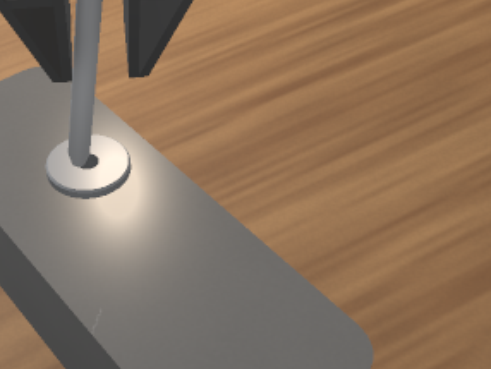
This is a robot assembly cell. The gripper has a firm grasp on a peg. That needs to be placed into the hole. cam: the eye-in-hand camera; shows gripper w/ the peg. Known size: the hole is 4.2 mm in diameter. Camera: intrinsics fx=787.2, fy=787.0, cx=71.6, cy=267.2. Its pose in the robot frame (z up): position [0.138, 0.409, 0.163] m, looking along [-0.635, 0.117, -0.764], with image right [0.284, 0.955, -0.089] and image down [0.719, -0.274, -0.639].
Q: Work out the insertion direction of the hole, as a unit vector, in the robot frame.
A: [0.00, 0.00, -1.00]
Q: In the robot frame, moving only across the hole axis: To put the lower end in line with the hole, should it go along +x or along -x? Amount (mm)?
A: -x, 1 mm
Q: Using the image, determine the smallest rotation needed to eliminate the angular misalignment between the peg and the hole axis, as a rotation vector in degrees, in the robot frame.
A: [7, -3, 0]
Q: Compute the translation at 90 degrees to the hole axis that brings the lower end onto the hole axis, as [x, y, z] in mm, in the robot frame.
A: [-1.1, 2.1, 0.0]
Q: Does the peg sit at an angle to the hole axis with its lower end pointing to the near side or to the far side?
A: far side
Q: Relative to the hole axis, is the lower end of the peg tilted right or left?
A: left
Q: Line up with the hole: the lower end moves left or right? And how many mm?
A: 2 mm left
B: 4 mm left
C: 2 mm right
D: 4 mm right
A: C
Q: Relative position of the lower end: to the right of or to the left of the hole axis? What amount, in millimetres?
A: left, 2 mm
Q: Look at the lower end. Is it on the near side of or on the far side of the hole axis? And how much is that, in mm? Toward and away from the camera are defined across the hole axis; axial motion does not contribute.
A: near side, 2 mm
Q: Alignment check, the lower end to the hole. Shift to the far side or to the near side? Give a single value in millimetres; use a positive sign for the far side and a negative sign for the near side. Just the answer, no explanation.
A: 2
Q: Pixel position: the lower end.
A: (78, 162)
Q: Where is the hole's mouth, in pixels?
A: (87, 161)
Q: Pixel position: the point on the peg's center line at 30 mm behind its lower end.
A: (88, 20)
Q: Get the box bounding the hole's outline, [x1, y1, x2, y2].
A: [76, 153, 99, 169]
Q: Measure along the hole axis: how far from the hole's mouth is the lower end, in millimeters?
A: 1 mm
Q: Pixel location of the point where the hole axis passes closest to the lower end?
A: (87, 155)
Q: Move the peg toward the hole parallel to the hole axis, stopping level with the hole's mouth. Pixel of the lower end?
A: (78, 167)
